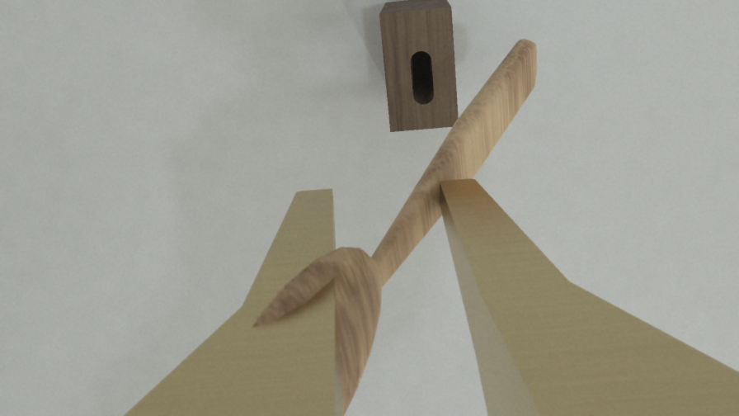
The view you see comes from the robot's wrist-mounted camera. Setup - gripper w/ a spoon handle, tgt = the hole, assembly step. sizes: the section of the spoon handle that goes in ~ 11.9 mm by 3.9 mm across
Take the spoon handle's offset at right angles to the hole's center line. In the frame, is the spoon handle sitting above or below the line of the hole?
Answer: Above
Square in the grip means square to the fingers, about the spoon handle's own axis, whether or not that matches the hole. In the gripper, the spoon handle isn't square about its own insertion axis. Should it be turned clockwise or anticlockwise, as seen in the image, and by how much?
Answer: clockwise, 8°
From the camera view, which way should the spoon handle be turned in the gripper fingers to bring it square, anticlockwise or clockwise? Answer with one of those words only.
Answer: clockwise
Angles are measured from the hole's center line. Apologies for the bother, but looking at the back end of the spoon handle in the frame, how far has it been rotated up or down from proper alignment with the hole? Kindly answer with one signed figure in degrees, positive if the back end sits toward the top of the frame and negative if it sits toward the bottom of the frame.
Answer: -19°
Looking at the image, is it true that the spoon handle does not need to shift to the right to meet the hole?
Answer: Yes
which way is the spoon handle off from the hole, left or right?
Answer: right
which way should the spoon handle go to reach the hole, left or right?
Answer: left
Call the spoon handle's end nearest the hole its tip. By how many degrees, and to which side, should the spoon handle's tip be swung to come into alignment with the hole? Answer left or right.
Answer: 25 degrees, left
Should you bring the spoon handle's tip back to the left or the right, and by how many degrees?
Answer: The left, 25°
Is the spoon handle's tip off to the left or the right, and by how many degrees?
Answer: The right, 25°
